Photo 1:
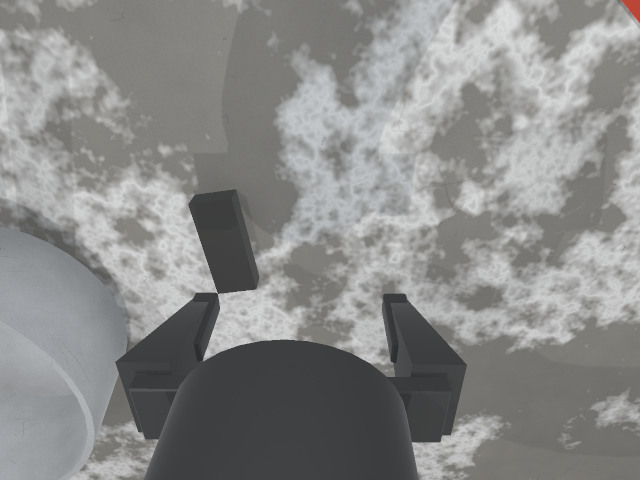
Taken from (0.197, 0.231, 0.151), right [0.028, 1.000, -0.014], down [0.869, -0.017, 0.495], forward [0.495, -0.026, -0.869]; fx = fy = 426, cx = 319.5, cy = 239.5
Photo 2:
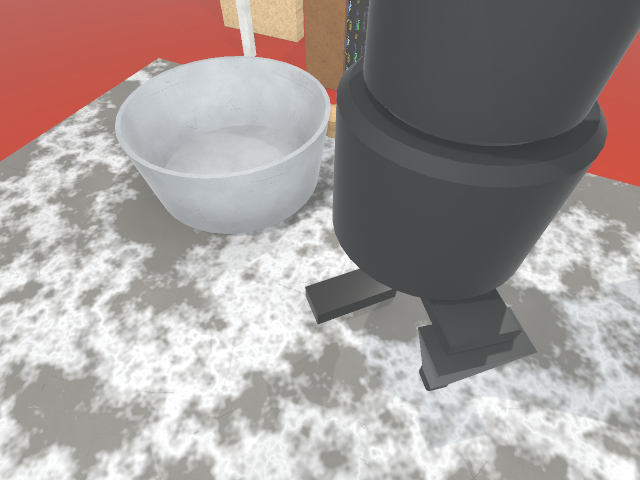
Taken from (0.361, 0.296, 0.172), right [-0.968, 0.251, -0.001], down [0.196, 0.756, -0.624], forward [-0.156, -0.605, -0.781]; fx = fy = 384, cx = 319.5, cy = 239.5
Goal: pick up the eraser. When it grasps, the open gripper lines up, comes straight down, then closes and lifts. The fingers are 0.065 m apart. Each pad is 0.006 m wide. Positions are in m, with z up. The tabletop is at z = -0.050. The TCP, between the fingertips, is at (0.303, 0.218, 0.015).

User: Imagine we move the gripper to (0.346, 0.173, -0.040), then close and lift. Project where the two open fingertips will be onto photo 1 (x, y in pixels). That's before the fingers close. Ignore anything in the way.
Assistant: (171, 302) and (286, 303)

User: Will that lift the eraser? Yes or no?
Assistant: No

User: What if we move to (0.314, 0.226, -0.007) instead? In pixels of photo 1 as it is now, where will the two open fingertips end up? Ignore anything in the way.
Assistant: (250, 290) and (392, 290)

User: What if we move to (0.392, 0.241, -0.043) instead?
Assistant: (297, 356) and (402, 357)

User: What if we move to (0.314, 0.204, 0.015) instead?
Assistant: (189, 323) and (347, 324)

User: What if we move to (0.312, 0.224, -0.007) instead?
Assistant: (245, 287) and (388, 288)
